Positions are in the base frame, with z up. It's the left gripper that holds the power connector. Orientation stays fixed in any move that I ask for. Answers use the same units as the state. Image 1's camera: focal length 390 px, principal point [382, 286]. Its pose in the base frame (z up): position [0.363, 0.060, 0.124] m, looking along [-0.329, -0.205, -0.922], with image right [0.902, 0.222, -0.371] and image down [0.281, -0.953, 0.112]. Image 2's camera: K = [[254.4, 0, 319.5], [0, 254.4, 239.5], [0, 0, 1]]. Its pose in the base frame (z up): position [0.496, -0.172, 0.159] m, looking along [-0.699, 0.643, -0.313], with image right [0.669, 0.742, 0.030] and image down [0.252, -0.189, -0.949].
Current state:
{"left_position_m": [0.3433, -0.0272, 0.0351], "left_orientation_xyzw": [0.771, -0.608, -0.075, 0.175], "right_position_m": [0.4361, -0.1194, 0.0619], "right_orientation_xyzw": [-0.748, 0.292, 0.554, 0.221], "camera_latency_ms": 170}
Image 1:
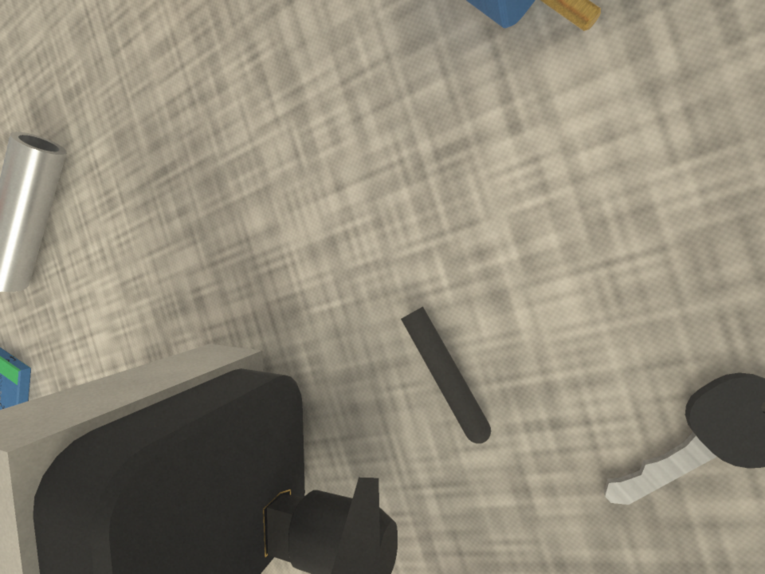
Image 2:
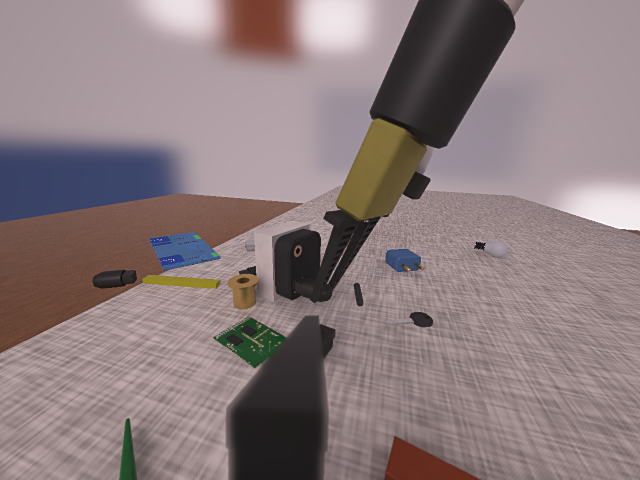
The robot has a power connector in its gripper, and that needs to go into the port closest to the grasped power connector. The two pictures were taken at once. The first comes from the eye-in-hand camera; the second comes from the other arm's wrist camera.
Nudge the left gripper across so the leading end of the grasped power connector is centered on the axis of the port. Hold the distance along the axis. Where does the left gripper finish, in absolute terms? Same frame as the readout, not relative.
[0.3433, -0.0271, 0.0349]
